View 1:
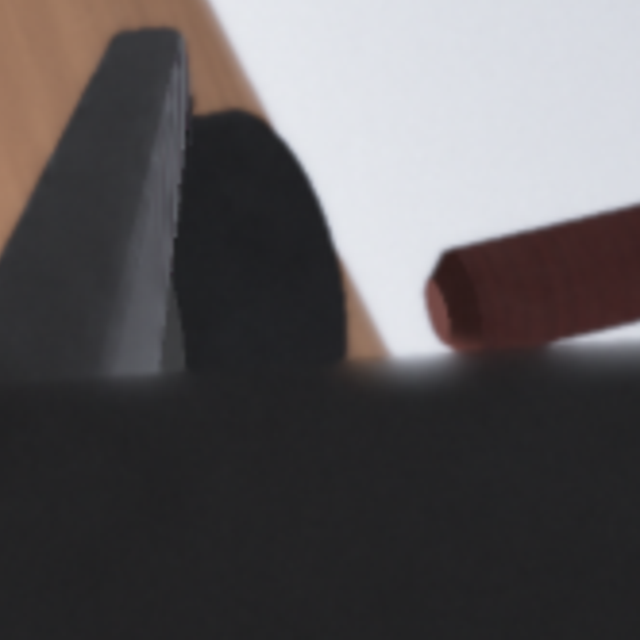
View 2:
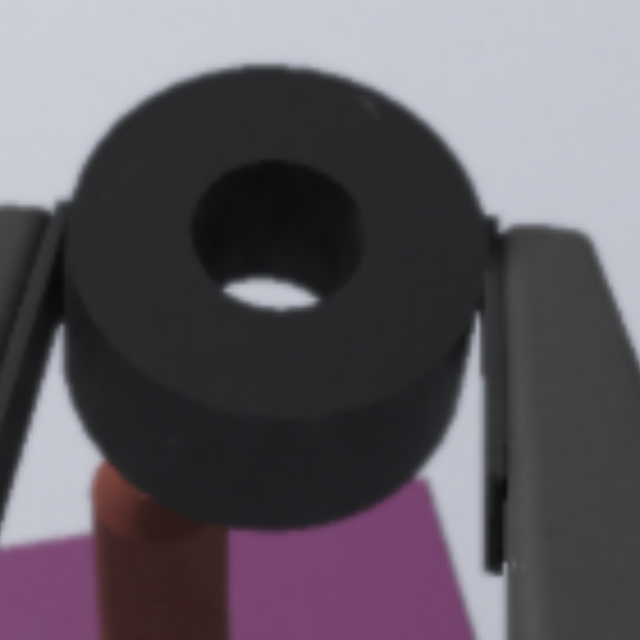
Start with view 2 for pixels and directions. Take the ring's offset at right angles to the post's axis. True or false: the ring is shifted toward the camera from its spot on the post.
True
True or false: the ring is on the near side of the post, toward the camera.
True
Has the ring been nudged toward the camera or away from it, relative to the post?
Toward it
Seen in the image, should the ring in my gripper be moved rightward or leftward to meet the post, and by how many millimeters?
Leftward, 5.9 mm
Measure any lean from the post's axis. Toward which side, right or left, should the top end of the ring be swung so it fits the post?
left
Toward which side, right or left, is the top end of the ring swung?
right
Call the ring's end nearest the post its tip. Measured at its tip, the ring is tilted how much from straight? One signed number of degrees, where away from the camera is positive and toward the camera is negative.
+10.1°
